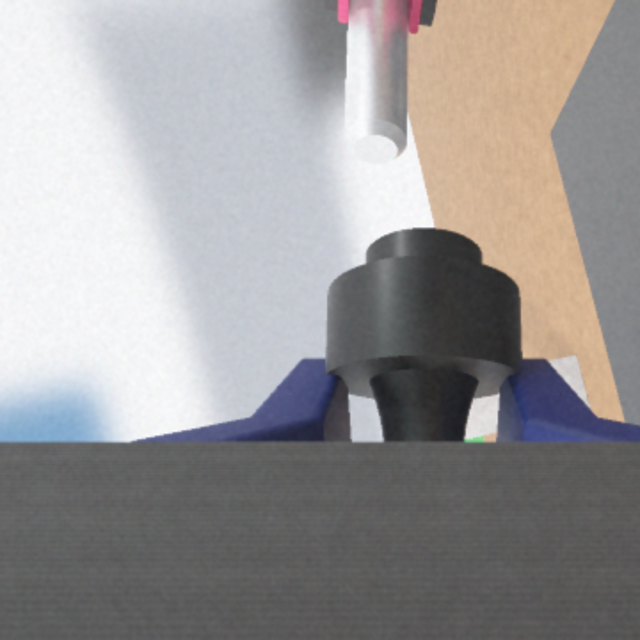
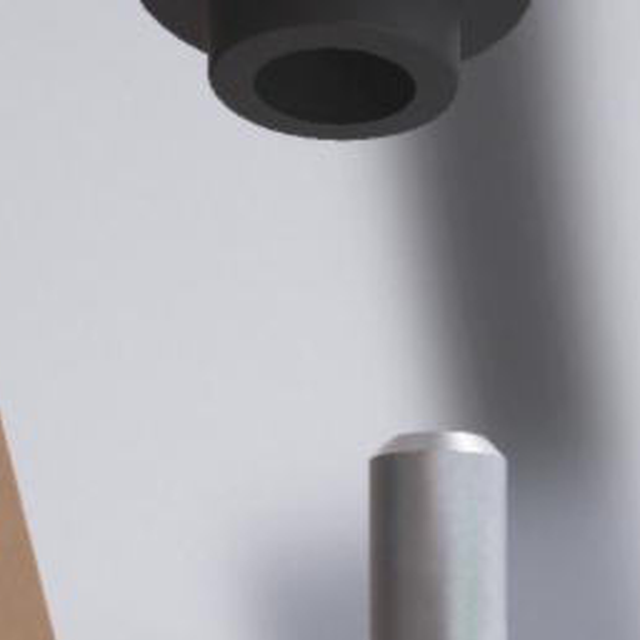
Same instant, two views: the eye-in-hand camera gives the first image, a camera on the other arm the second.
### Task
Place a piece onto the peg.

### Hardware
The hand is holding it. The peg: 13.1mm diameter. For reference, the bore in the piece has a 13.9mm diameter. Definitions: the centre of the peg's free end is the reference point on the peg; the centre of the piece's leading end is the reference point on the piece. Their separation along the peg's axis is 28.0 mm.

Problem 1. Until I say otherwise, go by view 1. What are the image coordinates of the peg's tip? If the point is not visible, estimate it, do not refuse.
(375, 150)
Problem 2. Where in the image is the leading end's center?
(423, 257)
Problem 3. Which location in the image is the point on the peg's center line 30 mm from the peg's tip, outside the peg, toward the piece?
(372, 285)
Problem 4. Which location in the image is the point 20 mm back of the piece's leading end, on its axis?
(423, 362)
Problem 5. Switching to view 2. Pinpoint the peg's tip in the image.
(437, 440)
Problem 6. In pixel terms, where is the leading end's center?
(335, 88)
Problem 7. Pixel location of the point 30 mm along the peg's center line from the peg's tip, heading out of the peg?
(437, 115)
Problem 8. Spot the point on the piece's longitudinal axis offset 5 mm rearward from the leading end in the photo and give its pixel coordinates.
(334, 28)
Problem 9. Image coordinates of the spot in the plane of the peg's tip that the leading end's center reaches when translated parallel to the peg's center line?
(336, 420)
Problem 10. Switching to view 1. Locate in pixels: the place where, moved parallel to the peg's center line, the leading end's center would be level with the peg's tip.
(424, 122)
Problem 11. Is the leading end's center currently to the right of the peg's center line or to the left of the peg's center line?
Right
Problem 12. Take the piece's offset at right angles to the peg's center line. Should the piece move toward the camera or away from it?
away
